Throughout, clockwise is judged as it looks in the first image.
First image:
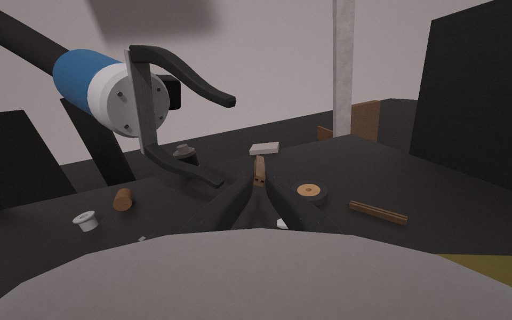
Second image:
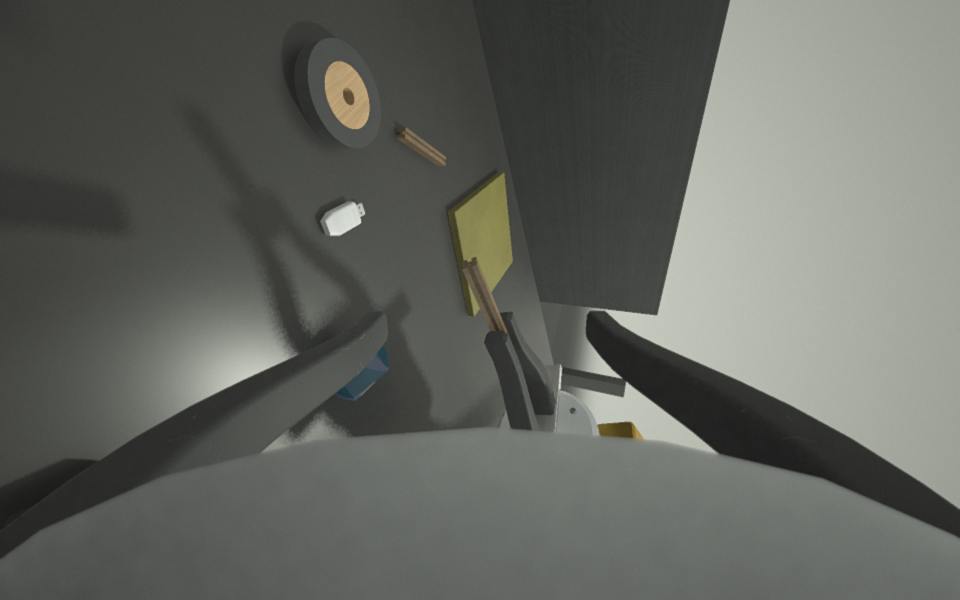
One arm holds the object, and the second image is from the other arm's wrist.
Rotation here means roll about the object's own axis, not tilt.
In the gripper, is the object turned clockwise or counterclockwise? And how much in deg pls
clockwise, 18°
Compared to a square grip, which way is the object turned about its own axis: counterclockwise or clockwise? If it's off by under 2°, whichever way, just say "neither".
clockwise
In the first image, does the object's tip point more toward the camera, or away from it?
away
